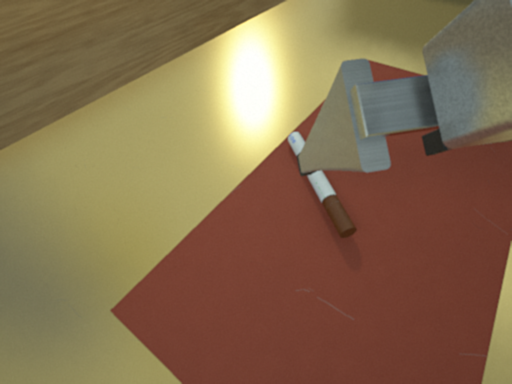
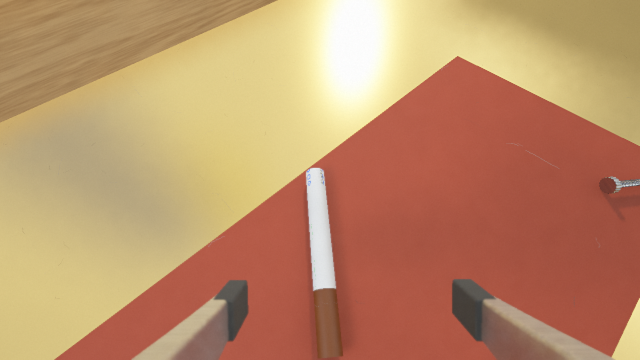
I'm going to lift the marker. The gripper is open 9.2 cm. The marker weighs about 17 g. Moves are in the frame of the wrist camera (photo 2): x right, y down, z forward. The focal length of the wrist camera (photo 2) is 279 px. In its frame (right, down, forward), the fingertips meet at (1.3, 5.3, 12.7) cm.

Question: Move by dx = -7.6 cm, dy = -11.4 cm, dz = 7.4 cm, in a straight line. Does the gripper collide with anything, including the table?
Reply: No

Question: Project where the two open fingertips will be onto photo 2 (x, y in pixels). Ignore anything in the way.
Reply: (168, 96) and (295, 94)
